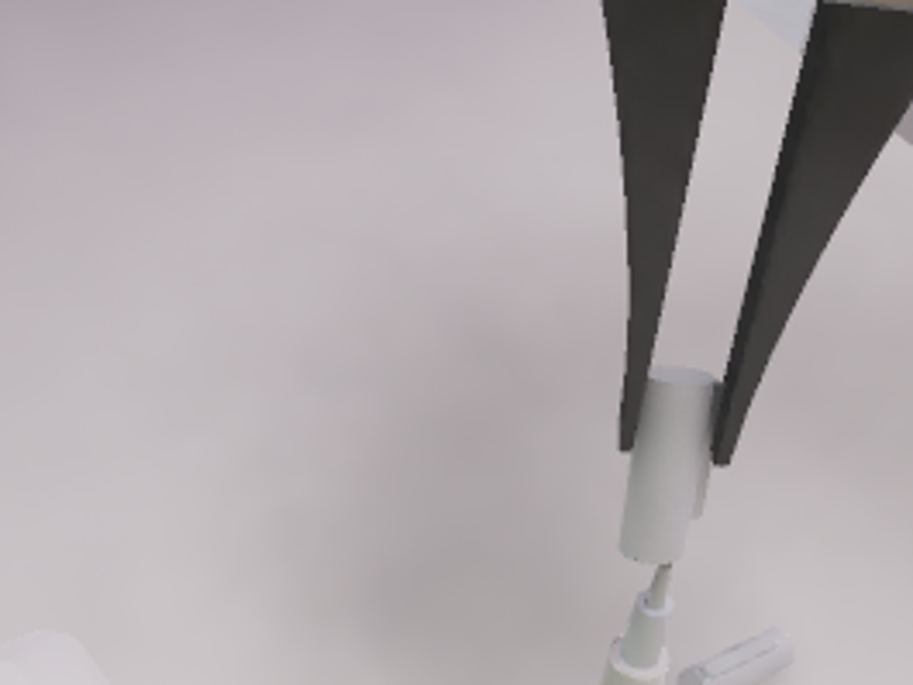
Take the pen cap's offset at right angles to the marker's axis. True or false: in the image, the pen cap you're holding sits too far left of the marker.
True
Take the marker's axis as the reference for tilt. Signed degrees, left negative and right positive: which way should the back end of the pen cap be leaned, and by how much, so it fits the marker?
+6°
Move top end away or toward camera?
toward
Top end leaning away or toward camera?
away
